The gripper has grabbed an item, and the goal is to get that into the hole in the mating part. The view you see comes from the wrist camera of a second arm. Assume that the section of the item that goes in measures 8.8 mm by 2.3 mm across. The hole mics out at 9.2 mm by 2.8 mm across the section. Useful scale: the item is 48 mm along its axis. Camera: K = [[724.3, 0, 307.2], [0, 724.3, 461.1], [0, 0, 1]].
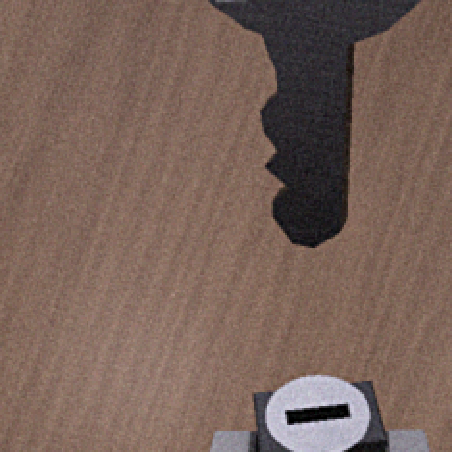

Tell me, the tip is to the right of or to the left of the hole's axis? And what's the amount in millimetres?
left, 1.2 mm

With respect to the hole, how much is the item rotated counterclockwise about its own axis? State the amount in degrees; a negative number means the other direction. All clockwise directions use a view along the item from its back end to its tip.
-27.0

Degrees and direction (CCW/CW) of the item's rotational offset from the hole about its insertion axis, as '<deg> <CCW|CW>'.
27.0 CW

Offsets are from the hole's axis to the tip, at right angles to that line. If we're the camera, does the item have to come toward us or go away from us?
toward us

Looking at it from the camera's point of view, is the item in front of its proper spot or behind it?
behind
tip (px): (306, 240)
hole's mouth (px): (317, 414)
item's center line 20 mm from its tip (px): (304, 57)
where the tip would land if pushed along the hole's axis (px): (309, 398)
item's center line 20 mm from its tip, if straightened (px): (303, 56)
